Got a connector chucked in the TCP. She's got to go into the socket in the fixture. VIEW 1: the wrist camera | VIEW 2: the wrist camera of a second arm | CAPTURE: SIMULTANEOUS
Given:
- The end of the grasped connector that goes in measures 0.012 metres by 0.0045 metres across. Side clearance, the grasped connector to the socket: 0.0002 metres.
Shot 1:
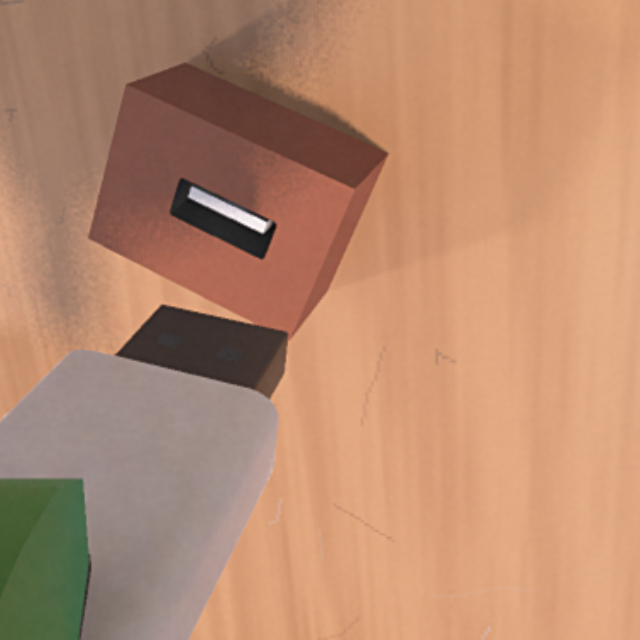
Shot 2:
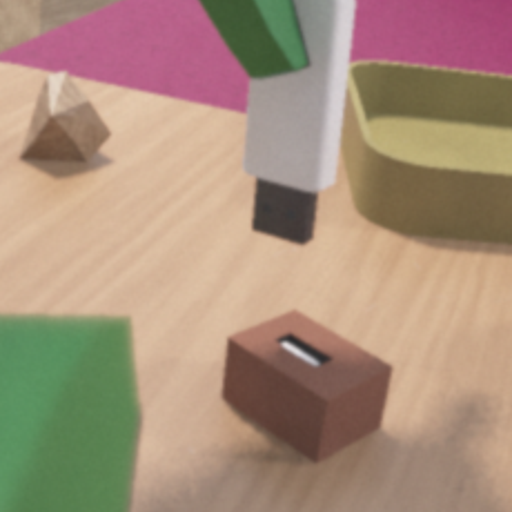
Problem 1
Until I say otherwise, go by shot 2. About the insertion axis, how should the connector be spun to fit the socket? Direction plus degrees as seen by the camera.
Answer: CW 15°
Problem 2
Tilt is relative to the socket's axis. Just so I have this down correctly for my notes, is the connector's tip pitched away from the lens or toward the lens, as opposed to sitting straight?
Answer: Toward
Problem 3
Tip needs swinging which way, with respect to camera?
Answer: Away from the camera.
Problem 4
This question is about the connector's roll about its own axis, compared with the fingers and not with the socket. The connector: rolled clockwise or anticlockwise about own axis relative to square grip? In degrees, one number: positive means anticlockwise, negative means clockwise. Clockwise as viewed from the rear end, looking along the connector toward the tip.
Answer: -3
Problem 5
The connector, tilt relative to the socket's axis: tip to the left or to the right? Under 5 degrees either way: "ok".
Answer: ok
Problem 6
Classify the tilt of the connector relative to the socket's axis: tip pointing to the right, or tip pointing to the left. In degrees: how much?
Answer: Right, 1 degree
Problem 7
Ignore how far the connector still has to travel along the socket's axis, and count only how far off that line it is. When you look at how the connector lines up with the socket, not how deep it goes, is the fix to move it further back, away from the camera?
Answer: No
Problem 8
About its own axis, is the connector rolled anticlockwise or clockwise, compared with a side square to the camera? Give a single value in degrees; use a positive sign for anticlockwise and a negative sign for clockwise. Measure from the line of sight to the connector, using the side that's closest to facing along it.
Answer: -27
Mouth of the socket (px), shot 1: [221, 218]
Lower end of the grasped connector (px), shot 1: [222, 338]
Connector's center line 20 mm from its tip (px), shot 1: [124, 472]
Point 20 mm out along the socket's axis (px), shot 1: [138, 284]
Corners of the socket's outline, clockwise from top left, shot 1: [180, 176], [278, 223], [263, 261], [168, 214]
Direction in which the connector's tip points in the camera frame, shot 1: [0.37, -0.47, 0.80]
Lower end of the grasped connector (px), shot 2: [282, 235]
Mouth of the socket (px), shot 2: [303, 349]
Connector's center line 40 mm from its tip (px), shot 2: [302, 36]
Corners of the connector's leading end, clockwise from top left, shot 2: [250, 230], [261, 224], [313, 240], [303, 246]
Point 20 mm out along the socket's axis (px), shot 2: [316, 262]
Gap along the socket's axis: 22 mm
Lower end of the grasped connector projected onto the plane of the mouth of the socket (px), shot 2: [269, 328]
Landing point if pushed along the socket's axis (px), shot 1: [299, 255]
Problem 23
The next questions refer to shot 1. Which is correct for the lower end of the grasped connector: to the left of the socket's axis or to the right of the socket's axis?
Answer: Right
